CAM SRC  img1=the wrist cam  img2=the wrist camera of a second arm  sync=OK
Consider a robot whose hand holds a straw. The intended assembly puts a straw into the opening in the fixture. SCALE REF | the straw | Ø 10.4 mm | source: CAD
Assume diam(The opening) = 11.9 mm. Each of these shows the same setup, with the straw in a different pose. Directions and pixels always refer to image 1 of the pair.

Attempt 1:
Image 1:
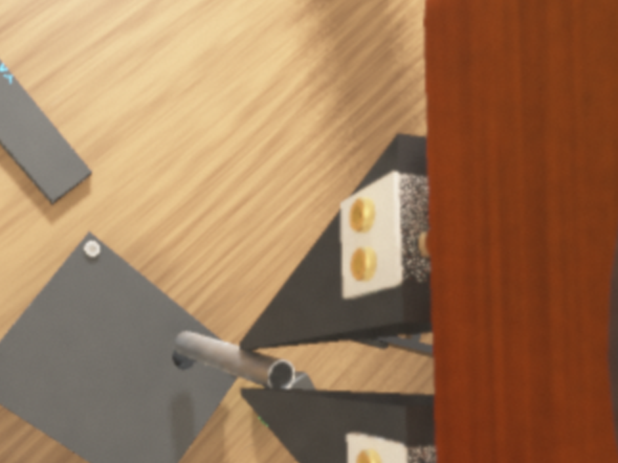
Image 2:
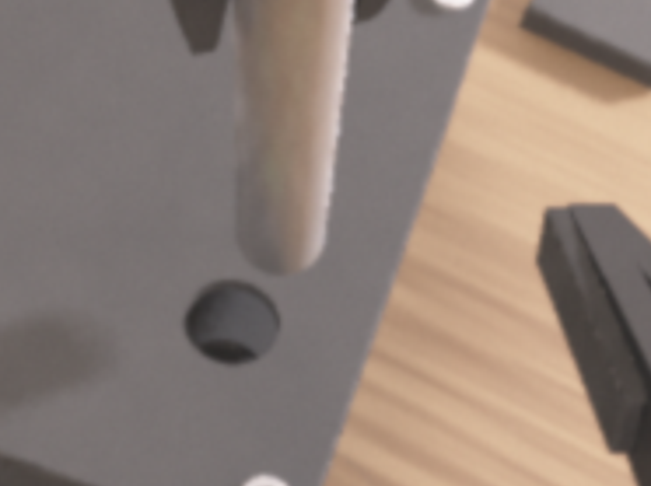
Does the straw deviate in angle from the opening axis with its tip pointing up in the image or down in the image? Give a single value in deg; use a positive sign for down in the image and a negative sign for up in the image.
-7
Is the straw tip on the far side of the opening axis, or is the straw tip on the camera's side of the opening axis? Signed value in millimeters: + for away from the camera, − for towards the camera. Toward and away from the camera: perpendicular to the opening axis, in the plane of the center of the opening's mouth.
-4
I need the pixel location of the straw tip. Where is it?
(185, 343)

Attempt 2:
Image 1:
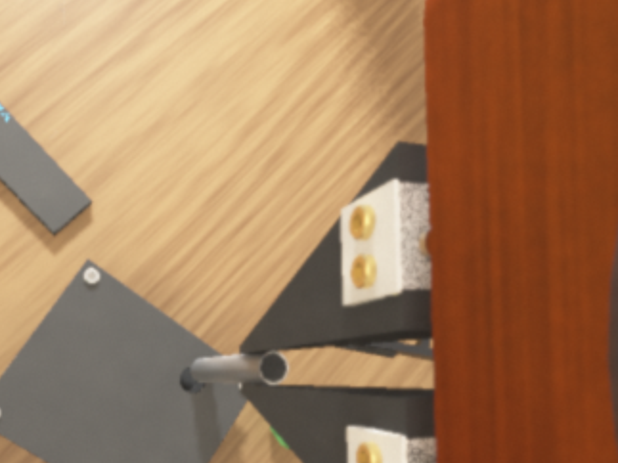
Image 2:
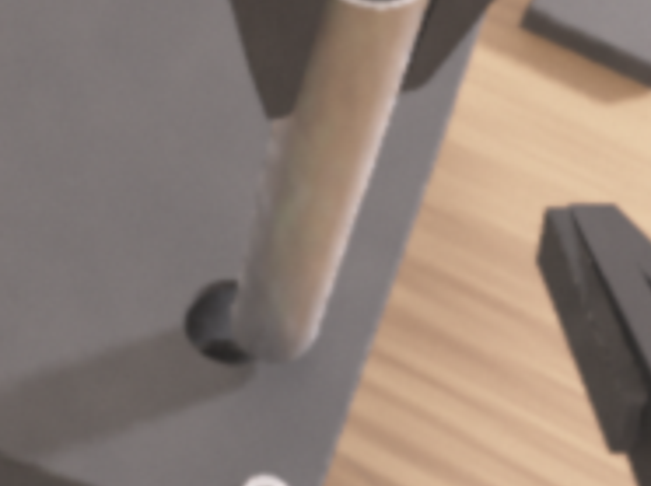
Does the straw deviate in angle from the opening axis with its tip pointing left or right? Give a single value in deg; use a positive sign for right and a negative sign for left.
-3
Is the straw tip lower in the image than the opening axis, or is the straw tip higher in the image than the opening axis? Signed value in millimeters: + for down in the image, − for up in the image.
-4
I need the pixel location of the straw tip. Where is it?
(202, 370)
